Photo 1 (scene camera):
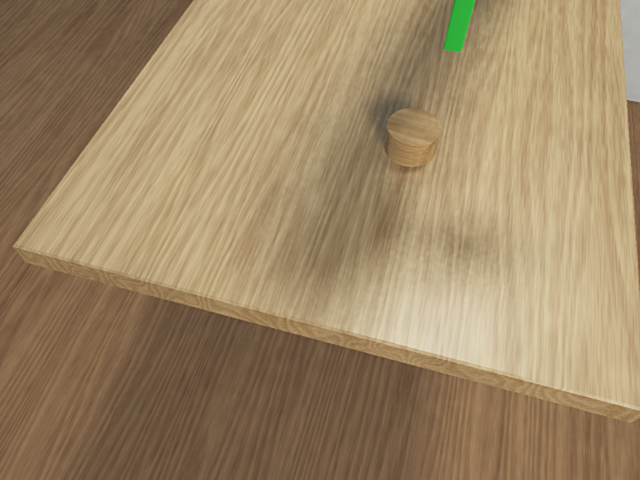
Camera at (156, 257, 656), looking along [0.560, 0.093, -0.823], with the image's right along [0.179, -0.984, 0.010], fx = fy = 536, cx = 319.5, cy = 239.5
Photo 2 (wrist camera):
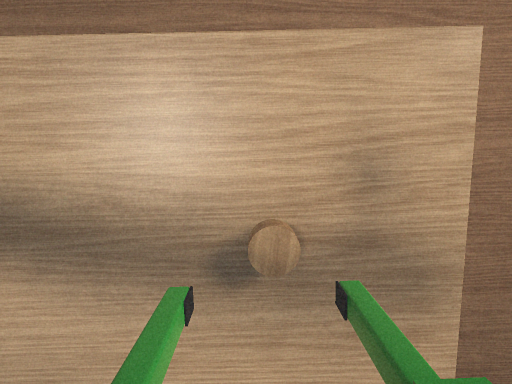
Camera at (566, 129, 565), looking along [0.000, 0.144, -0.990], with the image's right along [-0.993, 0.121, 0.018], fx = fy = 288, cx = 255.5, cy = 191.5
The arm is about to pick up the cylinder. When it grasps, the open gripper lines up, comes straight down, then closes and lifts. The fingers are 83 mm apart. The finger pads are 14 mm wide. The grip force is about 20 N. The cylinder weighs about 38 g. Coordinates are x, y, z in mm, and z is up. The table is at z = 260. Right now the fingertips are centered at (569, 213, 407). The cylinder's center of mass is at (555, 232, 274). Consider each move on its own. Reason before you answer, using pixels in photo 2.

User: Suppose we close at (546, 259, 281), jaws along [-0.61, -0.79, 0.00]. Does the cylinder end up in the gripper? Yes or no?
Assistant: Open fingertips: (265, 304) and (306, 238)
Their height above the table: 21 mm
Way in: clear.
The fingers overlap it by 8 mm from their tips.
They only catch its edge, so the first finger pushes it aside.
Answer: No

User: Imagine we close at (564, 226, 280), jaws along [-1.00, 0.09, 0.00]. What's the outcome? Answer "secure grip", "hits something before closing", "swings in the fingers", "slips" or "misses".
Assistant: Open fingertips: (224, 245) and (305, 243)
Their height above the table: 20 mm
Way in: clear.
The fingers overlap it by 9 mm from their tips.
Width at the pads: 52 mm
Once gripped, the pads press on it head-on.
Weight: about 38 g
Center of mass: (273, 246), 4 mm horizontally from the middle of where it's gripped
The pads can hold that.
Answer: secure grip

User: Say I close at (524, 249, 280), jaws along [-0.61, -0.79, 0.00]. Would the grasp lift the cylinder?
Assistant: Open fingertips: (284, 293) and (326, 227)
Their height above the table: 20 mm
Way in: clear.
Between the pads: nothing. They close 2 mm to the side of it.
Answer: No.

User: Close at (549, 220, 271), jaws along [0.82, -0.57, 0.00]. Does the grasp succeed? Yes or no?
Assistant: Open fingertips: (242, 216) and (311, 252)
Their height above the table: 11 mm
Way in: clear.
The fingers overlap it by 18 mm from their tips.
Width at the pads: 51 mm
Once gripped, the pads press on it about 10° from head-on.
Weight: about 38 g
Center of mass: (273, 246), 13 mm horizontally from the middle of where it's gripped
The pads can hold that.
Answer: Yes

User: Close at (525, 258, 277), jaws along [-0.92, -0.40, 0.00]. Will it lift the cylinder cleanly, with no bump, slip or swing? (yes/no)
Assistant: Open fingertips: (270, 287) and (339, 248)
Their height above the table: 17 mm
Way in: clear.
Between the pads: nothing. They close 3 mm to the side of it.
Answer: no

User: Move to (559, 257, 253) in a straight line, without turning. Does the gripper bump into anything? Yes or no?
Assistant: Path of the gripper's tip: (264, 294) to (270, 262)
Height above the table: 147 mm to -7 mm
After 154 mm, a finger hits the table at (308, 256).
Answer: Yes
